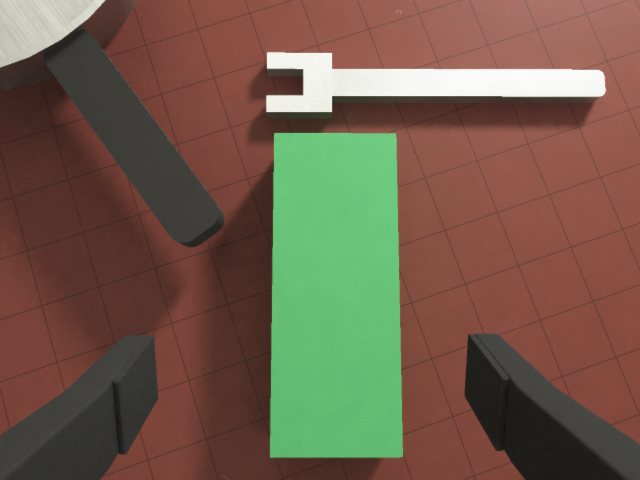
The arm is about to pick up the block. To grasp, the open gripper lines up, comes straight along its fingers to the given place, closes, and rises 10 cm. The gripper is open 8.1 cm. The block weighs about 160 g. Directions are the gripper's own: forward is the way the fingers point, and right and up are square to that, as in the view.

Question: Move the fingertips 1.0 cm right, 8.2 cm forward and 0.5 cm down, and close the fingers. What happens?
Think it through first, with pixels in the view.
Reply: Open fingertips: (239, 291) and (433, 290)
Their height above the table: 1.5 cm
Way in: clear.
The fingers overlap it by 1.6 cm from their tips.
Width at the pads: 4.9 cm
Once gripped, the pads press on it head-on.
Weight: about 160 g
Center of mass: (334, 289)
The pads can hold that.
Answer: It's held firmly, and lifts cleanly.

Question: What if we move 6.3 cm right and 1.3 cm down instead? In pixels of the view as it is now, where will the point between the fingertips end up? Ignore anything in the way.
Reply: (546, 409)

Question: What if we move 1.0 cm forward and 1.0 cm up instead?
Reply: (311, 315)

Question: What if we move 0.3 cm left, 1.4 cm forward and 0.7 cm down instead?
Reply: (301, 368)

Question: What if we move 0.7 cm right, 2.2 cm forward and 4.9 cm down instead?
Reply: (334, 475)

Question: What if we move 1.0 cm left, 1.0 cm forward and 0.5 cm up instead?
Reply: (276, 333)

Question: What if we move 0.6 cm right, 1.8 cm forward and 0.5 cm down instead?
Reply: (332, 355)

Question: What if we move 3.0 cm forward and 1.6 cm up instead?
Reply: (311, 276)
